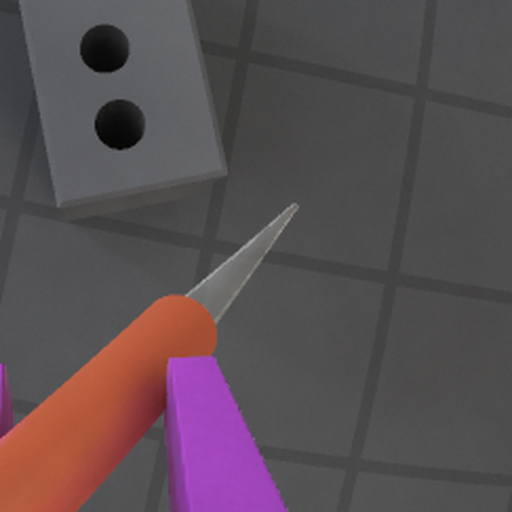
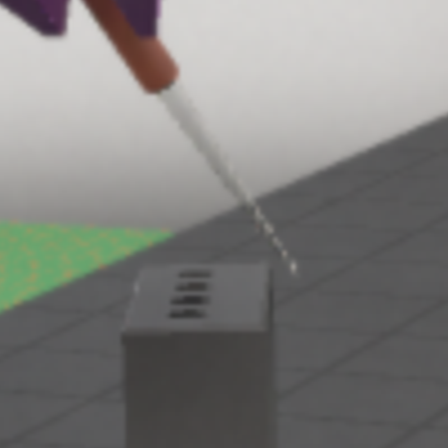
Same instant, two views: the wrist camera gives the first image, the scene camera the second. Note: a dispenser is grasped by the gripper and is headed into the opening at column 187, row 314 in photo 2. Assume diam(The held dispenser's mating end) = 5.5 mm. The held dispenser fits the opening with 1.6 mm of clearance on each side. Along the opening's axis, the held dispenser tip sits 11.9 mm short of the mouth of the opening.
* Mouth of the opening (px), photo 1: (120, 124)
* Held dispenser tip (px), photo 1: (294, 206)
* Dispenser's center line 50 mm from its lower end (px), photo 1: (184, 326)
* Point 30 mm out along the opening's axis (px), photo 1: (128, 95)
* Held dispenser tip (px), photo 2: (297, 276)
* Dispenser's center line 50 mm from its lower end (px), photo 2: (166, 86)
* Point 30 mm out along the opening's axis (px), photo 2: (182, 175)
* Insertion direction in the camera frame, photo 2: [0.05, 0.98, 0.17]
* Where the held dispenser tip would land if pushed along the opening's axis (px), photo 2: (299, 333)
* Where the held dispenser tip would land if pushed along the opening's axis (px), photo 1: (279, 210)
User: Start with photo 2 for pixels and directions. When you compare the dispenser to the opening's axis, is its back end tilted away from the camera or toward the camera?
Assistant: Toward
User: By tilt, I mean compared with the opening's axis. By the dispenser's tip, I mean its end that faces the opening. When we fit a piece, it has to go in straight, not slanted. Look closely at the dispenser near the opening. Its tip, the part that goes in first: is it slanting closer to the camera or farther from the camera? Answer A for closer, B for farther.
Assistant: B
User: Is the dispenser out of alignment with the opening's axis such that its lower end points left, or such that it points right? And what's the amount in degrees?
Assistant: Right, 30.4 deg
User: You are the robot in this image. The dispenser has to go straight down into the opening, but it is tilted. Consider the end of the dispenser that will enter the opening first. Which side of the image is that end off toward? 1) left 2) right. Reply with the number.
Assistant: 2
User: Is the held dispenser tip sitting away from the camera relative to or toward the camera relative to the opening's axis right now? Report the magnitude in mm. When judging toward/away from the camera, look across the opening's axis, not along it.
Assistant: Toward, 21 mm
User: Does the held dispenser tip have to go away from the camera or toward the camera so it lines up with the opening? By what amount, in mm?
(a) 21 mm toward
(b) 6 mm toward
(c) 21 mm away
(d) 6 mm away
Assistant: c
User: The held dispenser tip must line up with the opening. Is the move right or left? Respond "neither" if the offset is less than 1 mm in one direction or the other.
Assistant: Left
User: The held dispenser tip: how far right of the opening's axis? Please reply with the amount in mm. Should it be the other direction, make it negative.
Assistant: 23
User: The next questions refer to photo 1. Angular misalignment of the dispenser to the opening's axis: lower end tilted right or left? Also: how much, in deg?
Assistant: Right, 26.7 deg
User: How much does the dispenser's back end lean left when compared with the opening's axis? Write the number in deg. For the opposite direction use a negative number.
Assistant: 26.7
